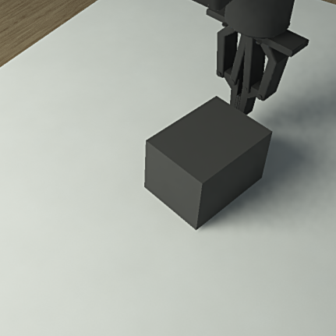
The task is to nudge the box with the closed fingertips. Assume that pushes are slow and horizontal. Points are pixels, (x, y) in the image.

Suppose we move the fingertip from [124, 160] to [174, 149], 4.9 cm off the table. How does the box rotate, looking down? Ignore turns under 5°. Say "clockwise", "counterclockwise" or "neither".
neither
